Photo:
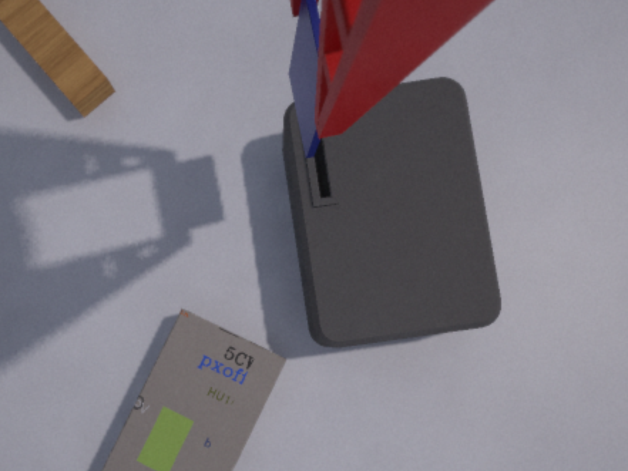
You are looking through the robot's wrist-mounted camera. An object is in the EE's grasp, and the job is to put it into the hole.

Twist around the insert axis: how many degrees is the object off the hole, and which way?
3°, counterclockwise
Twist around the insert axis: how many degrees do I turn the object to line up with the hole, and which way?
3°, clockwise
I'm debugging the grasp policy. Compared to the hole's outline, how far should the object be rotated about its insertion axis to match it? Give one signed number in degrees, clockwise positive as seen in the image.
3°
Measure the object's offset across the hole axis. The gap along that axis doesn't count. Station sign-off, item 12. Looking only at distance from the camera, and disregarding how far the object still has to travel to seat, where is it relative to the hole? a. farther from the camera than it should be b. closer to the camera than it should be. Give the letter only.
a
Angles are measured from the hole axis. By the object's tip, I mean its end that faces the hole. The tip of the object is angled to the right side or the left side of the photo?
It is angled to the left side.
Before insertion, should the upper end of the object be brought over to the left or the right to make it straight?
left
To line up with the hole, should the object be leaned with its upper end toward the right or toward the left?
Its upper end should be leaned toward the left.
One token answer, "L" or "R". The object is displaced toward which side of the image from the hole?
L
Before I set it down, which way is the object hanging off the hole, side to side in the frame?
Left
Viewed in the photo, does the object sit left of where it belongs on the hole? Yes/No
Yes
